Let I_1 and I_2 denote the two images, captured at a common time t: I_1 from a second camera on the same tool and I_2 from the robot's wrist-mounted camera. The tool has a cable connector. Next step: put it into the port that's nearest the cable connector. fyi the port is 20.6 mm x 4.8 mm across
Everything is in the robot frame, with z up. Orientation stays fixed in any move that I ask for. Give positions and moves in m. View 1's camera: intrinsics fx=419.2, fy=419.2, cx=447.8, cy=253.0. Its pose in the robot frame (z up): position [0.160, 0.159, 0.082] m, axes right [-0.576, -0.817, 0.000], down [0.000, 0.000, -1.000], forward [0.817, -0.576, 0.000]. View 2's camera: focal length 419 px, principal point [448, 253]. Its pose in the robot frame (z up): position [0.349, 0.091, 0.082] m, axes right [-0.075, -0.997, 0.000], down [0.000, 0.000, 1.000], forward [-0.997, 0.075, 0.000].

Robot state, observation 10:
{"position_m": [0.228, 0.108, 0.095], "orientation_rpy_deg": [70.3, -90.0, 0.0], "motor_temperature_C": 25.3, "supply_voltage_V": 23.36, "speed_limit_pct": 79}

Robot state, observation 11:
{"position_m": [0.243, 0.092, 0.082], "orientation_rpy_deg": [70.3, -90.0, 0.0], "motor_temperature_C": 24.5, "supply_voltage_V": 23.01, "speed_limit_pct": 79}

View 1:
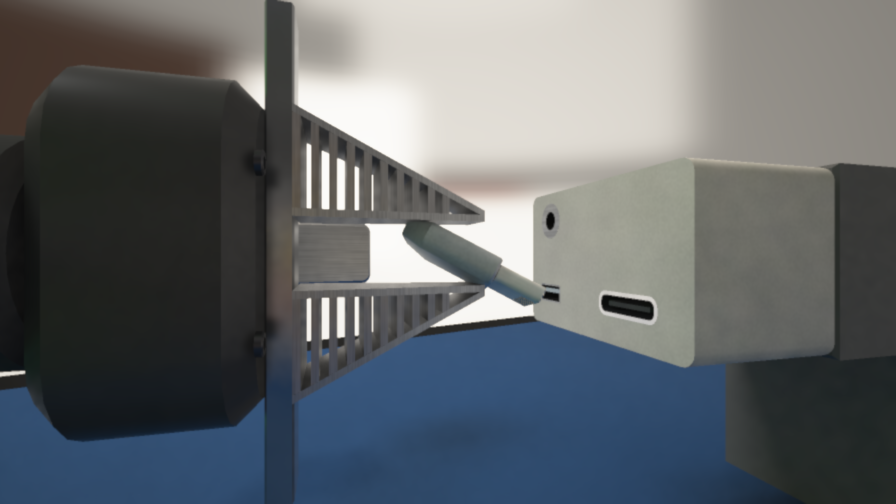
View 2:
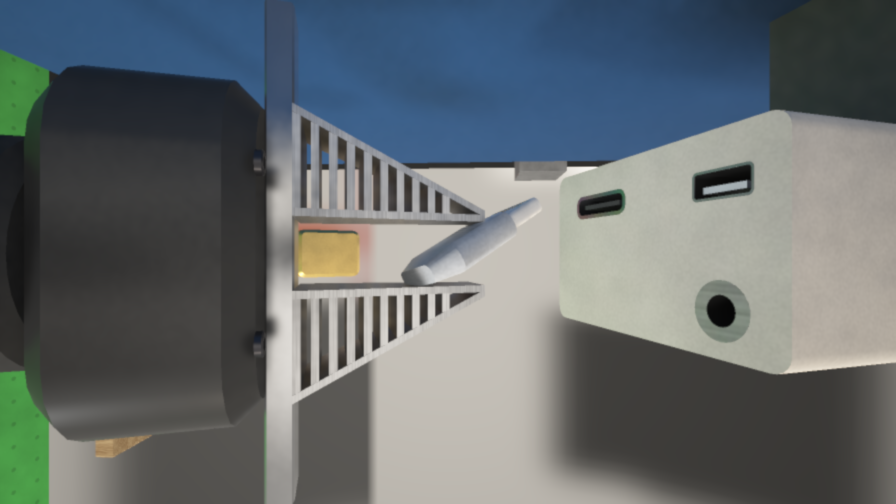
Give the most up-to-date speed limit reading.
79%

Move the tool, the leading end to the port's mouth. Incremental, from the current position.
[-0.009, -0.025, -0.003]
